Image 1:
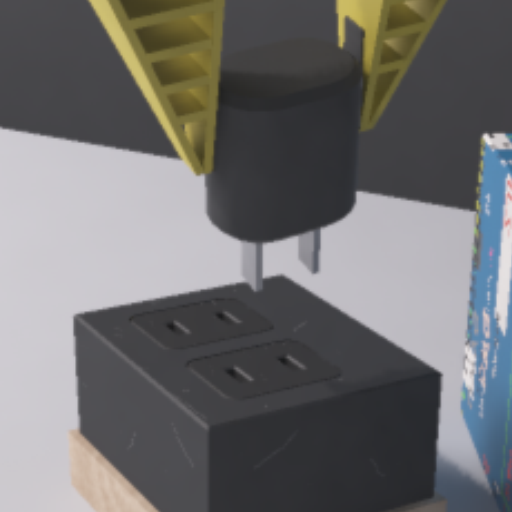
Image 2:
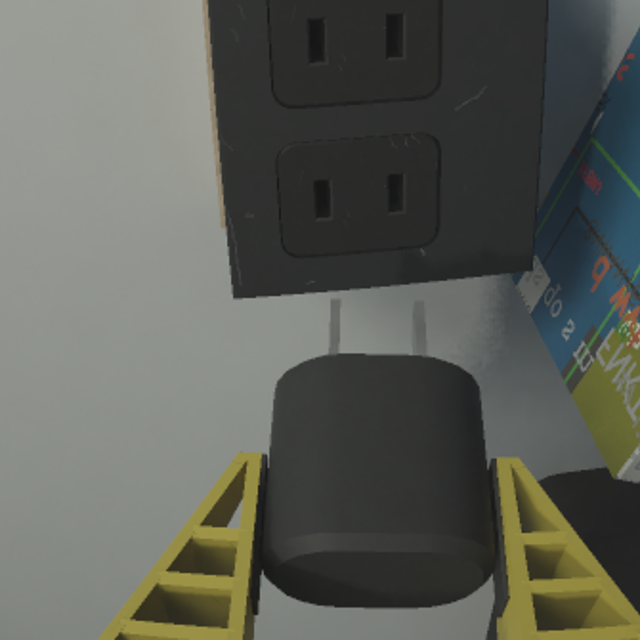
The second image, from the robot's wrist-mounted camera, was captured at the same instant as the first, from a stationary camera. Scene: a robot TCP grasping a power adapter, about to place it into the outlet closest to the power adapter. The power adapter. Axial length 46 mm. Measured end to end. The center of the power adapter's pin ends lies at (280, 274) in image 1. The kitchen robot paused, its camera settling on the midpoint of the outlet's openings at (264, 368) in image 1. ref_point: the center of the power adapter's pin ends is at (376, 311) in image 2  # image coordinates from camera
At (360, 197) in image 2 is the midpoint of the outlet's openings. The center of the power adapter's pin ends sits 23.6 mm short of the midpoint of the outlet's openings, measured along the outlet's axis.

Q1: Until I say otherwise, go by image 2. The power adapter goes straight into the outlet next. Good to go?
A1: Not yet. Tilt the power adapter's back end 11° right and 12° towards the camera, pivoting on its tip. Twist it 2° counterclockwise, as seen from its back end. Shift the power adapter 2 mm right and 7 mm towards the camera. Then slide it straight in.
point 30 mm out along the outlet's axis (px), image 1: (265, 232)
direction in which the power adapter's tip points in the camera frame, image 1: [-0.01, 0.72, 0.69]
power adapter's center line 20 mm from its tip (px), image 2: (377, 417)
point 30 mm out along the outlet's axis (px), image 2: (388, 293)
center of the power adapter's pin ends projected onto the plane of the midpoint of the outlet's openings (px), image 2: (356, 236)
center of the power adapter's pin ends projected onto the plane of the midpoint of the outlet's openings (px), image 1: (278, 382)
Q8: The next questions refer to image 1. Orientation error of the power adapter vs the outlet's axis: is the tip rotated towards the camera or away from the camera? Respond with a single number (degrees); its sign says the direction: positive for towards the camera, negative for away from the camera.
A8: -16
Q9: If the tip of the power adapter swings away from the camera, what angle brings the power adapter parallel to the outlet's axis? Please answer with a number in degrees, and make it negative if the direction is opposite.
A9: -16
